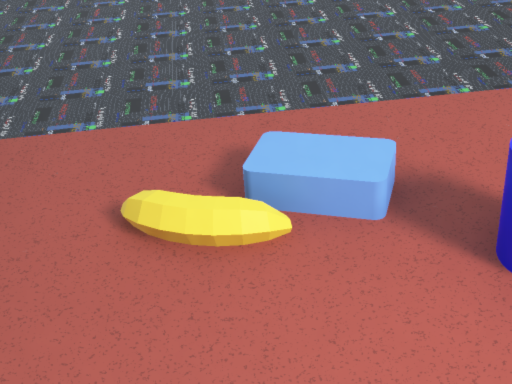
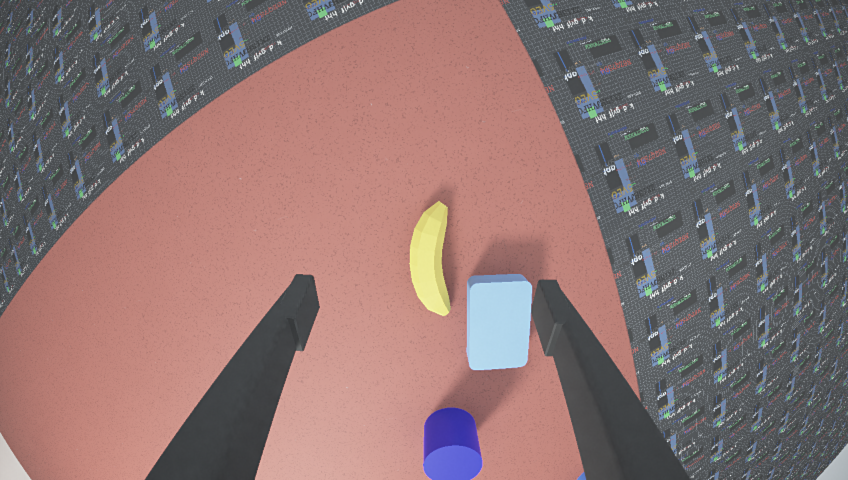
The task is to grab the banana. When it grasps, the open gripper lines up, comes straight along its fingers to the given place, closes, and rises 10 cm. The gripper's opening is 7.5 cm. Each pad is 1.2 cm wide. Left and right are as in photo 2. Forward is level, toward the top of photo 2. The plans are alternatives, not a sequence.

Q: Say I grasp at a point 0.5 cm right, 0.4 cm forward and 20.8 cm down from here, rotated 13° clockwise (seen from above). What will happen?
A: It's held firmly, and lifts cleanly.

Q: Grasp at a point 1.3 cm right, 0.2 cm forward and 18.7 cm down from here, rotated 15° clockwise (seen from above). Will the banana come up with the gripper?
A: No.

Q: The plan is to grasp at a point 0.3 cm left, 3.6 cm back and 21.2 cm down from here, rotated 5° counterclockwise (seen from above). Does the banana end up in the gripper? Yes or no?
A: Yes

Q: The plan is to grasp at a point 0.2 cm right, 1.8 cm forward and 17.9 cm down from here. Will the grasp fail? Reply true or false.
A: true

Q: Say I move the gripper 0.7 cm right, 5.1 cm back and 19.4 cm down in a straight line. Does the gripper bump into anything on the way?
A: Yes

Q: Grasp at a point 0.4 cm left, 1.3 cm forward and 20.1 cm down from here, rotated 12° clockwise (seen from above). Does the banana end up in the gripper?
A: No

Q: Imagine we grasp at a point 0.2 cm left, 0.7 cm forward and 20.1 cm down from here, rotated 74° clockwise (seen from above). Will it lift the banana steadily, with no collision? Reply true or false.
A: false
